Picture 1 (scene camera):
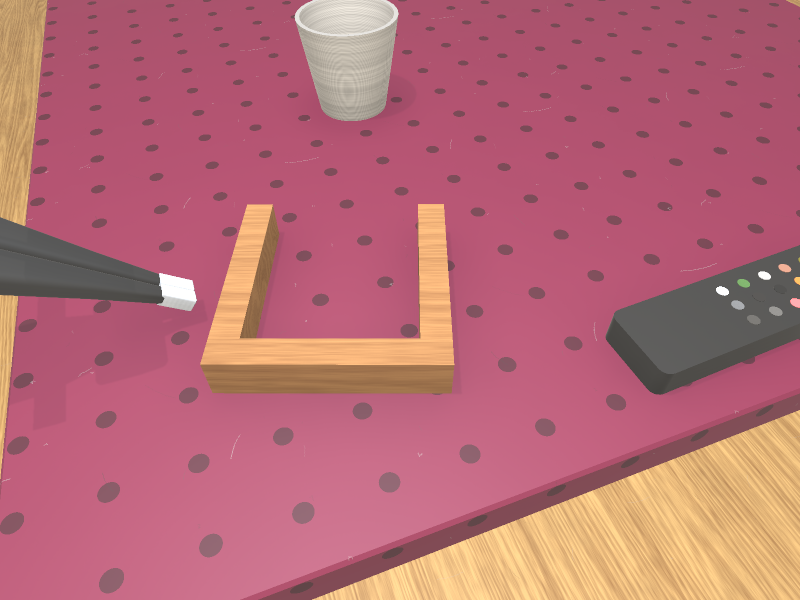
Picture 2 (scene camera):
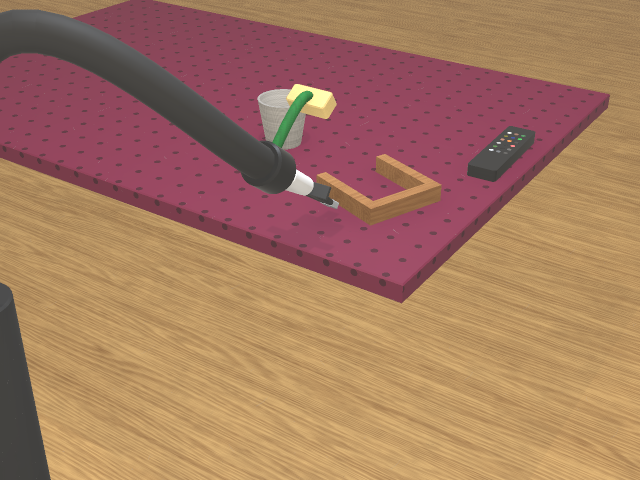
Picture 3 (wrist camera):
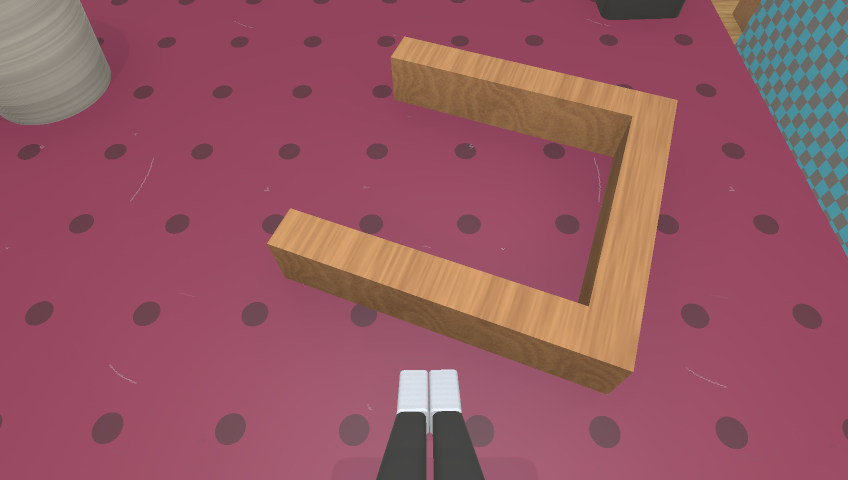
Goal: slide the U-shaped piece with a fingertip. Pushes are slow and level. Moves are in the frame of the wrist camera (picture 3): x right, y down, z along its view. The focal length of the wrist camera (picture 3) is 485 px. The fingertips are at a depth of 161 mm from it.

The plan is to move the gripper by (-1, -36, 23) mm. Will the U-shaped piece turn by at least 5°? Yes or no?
Yes

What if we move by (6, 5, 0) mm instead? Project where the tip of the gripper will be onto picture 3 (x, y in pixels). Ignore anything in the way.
(447, 396)

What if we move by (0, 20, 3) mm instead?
(428, 437)

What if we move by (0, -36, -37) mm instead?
(430, 282)

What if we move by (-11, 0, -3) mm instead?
(394, 383)
